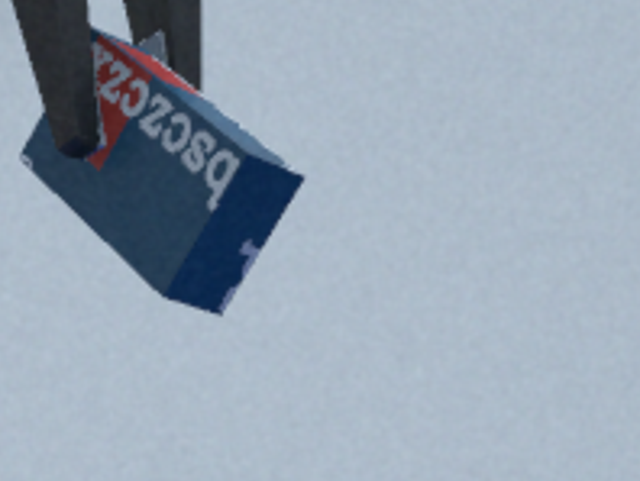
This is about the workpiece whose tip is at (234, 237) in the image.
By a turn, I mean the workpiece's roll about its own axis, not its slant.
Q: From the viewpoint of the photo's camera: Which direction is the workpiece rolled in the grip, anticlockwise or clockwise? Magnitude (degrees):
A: Clockwise, 9 degrees
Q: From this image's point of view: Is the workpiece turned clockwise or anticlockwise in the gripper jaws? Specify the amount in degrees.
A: Clockwise, 9 degrees
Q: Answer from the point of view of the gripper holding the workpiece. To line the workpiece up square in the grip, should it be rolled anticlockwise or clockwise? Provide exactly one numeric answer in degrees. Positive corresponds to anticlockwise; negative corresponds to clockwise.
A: -9
